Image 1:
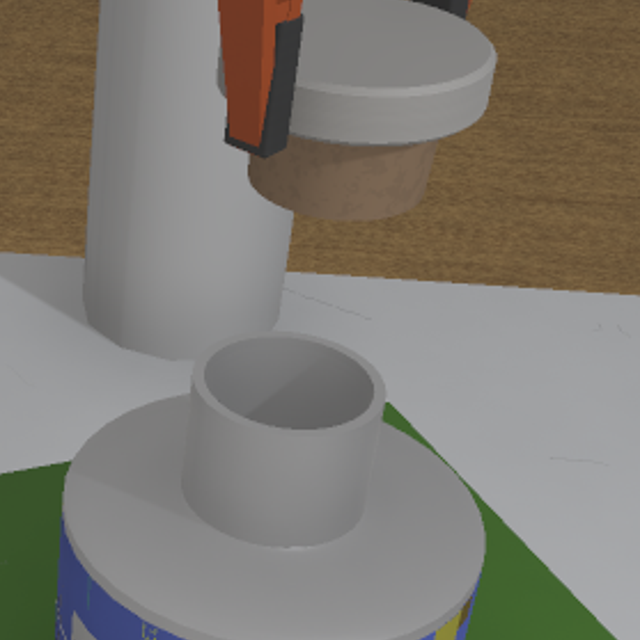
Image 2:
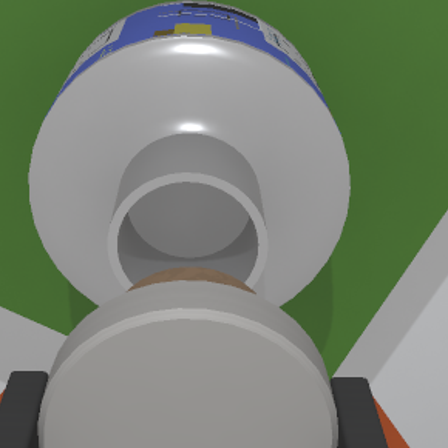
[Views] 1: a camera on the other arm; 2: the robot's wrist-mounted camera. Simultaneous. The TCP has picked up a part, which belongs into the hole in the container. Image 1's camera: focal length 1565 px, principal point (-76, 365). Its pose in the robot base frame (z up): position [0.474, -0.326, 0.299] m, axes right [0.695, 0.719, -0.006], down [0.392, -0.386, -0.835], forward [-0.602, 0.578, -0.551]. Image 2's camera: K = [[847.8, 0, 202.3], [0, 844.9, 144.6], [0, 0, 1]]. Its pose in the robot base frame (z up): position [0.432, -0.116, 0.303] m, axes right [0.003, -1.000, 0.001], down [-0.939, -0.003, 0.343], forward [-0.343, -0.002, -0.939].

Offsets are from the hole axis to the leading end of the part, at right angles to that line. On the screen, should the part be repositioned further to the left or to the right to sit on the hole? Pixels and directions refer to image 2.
It should be repositioned further to the left.

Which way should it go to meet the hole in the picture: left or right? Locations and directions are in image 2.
Left

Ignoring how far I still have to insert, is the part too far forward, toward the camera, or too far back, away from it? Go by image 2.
It's too far forward.

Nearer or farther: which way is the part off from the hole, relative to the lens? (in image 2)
Nearer

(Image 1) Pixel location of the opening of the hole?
(288, 381)

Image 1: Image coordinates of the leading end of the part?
(335, 180)

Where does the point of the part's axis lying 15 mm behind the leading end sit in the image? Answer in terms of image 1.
(348, 97)

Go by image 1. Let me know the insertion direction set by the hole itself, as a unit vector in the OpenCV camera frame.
[0.01, 0.83, 0.55]

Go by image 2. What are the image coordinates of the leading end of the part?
(190, 342)

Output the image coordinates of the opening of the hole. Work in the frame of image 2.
(187, 246)

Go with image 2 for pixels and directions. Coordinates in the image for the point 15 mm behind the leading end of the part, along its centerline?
(189, 397)

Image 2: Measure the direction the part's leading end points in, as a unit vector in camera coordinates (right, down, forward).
[0.00, -0.34, 0.94]

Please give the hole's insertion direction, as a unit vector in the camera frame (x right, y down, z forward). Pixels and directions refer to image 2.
[0.00, -0.34, 0.94]

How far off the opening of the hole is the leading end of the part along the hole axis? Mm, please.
42.8 mm

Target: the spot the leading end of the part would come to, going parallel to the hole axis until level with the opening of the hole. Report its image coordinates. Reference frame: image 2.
(192, 231)

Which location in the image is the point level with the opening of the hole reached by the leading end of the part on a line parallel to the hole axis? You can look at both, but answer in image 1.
(302, 391)
